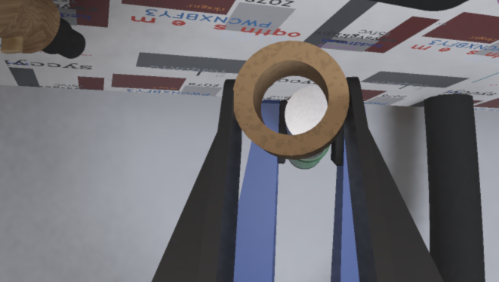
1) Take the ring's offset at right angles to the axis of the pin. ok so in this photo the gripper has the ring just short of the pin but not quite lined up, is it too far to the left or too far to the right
too far to the left

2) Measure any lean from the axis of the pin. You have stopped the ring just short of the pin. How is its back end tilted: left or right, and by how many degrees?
Left, 3°
